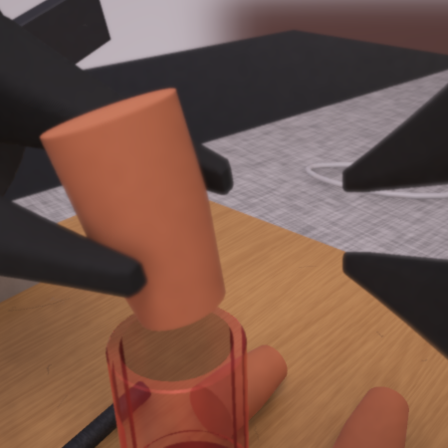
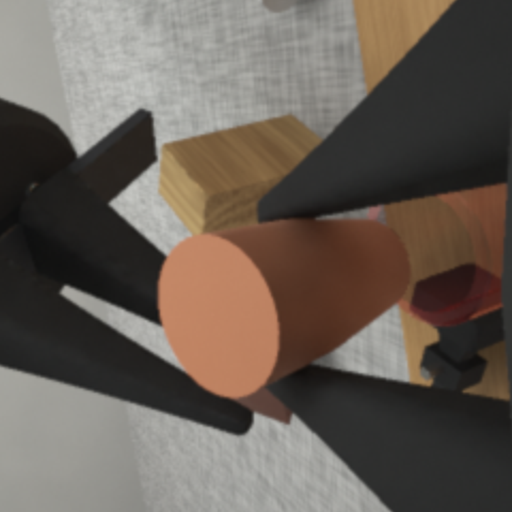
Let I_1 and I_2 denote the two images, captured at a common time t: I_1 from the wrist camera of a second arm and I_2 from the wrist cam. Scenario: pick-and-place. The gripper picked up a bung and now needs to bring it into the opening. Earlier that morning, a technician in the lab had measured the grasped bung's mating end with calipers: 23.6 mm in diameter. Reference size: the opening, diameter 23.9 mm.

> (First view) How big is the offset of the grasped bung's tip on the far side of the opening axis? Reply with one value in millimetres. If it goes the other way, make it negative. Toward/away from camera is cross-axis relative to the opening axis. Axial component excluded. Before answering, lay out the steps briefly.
The first view: leading end at [182, 304], opening at [176, 341]
The second view: leading end at [364, 265], opening at [420, 252]
Let g be the gap along the axis, d the offset away from the first view's camera, and s the offset to the right in the first view
s ≈ 1.8 mm
In the first view it looks 6.9 mm out along the axis: 0.78 g + 0.63 d - 0.01 s = 6.9
In the second view it looks 9.7 mm out along the axis: 0.74 g - 0.35 d + 0.58 s = 9.7
Solving: g = 10.7 mm, d = -2.2 mm
Answer: -2.2
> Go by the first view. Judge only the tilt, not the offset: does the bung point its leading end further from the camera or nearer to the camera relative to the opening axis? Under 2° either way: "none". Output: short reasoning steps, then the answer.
If it were straight, the bung would be seen about 54° from end-on
It's seen about 64° from end-on
Its back end leans 64 - 54 = 10° further from the camera, so its leading end points nearer to the camera
Answer: Nearer
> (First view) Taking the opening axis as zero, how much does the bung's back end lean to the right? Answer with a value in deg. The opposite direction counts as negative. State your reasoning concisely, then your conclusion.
Leading end at [182, 304]
30 mm back along its center line: [128, 164]
If it were straight, that would be at [171, 163]
The difference has a component of 43.6 px to the left
At about 5.65 px/mm, that's 43.6 / 5.65 = 7.7 mm
Its back end leans asin(7.7 / 30) = 15° that way, so its leading end points to the right
Answer: -15
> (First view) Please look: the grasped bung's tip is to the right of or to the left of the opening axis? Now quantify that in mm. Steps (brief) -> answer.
Leading end at [182, 304], opening at [176, 341]
Gap along the axis ≈ 10.7 mm
Pushed straight in, it lands at [185, 346]
Its miss has a component of 8.8 px to the right
Scale that way ≈ 4.85 px/mm
Offset = 8.8 / 4.85 = 1.8 mm
Answer: Right, 1.8 mm
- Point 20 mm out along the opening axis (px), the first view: [169, 259]
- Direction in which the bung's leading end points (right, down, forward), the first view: [0.31, 0.90, 0.31]
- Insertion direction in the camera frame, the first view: [0.03, 0.89, 0.45]
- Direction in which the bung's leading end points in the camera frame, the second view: [0.79, -0.20, 0.58]
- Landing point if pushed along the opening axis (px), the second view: [409, 251]
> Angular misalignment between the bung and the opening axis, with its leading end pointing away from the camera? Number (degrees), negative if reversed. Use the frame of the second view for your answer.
+17
